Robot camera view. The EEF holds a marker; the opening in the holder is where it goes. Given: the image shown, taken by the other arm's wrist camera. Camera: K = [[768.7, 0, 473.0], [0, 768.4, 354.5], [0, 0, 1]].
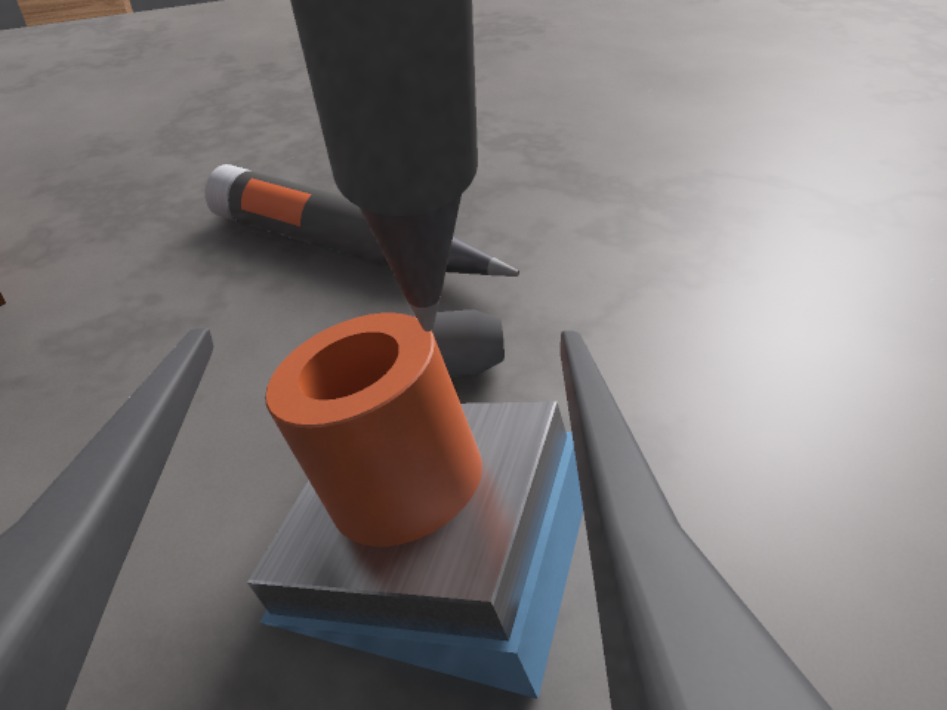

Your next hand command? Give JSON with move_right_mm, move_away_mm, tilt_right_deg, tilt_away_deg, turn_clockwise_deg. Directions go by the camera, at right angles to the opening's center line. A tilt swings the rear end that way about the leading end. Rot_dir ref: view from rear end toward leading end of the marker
{"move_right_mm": -15.5, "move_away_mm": 12.3, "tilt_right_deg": -7, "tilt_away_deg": 24, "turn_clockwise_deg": 0}

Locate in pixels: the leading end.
x=428, y=327

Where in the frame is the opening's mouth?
x=348, y=364

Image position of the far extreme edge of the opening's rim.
x=339, y=339

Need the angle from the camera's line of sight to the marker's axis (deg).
36.6

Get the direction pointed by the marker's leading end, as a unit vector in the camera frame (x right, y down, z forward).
[0.03, 0.56, 0.83]

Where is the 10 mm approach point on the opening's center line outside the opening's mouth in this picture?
x=327, y=321

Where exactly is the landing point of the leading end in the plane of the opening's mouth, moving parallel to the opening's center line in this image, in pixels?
x=442, y=363

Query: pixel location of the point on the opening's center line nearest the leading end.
x=332, y=330
